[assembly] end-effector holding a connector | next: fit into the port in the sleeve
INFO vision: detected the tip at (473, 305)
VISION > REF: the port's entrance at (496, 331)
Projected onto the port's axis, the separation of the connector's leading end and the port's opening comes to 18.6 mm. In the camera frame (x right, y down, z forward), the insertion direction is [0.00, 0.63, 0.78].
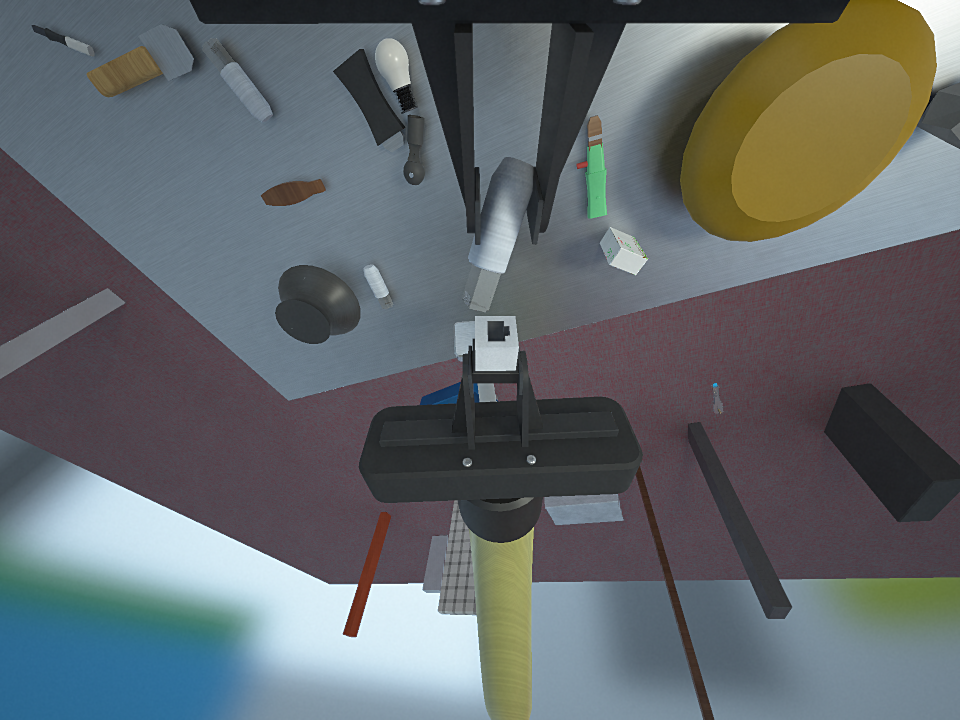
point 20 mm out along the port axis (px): (498, 294)
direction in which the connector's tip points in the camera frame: [-0.30, 0.87, 0.39]
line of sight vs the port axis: 44 degrees
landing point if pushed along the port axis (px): (474, 339)
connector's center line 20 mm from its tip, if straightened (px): (472, 259)

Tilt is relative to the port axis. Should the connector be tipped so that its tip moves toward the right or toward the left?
Its tip should move toward the right.

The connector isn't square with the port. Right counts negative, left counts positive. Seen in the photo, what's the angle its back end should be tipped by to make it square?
17°

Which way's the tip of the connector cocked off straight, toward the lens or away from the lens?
Toward

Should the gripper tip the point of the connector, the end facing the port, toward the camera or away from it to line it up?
Away from it

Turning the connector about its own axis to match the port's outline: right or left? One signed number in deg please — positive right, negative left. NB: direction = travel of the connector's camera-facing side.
-11

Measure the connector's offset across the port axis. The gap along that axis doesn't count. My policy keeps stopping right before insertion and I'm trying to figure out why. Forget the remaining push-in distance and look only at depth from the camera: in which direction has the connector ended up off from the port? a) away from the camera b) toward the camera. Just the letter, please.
b

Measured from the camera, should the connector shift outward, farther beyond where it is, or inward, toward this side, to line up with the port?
Outward
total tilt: 31 degrees
